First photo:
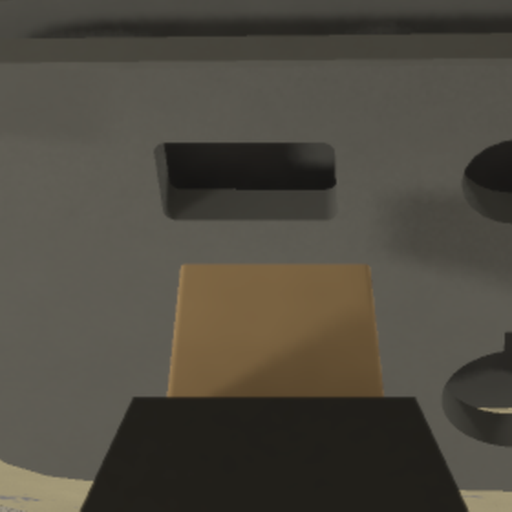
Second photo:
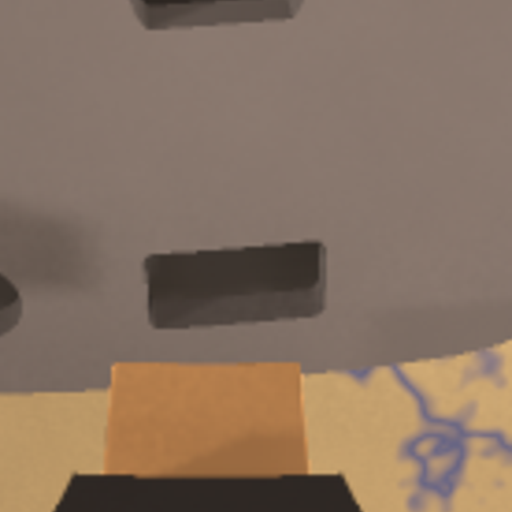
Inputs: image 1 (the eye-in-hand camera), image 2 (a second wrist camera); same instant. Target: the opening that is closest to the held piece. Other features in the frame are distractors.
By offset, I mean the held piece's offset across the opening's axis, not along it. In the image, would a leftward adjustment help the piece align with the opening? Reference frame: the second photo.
No

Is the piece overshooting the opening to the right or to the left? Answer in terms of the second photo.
left

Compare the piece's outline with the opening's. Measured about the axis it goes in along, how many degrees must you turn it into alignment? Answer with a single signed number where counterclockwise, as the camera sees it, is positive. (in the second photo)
+3 degrees

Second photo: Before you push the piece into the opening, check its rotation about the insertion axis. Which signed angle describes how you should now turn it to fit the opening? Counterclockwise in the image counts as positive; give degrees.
+3°

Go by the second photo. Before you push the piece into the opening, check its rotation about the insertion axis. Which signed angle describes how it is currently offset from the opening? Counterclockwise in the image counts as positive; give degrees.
-3°

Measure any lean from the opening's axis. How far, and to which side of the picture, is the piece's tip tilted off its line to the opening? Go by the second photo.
3° to the right

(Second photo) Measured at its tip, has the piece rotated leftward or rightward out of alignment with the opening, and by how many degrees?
Rightward, 3°

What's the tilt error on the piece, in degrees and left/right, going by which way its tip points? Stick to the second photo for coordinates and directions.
3° right
